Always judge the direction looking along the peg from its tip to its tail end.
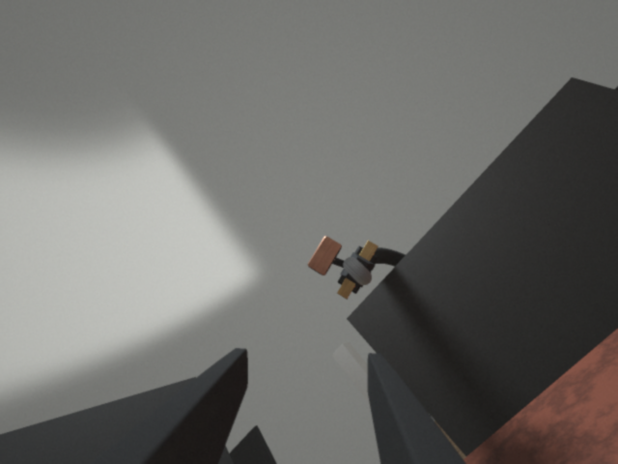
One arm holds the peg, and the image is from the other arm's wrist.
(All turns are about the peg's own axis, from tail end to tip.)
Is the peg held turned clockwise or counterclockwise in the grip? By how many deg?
Clockwise, 14°

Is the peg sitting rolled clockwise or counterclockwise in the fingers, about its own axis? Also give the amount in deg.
Clockwise, 14°
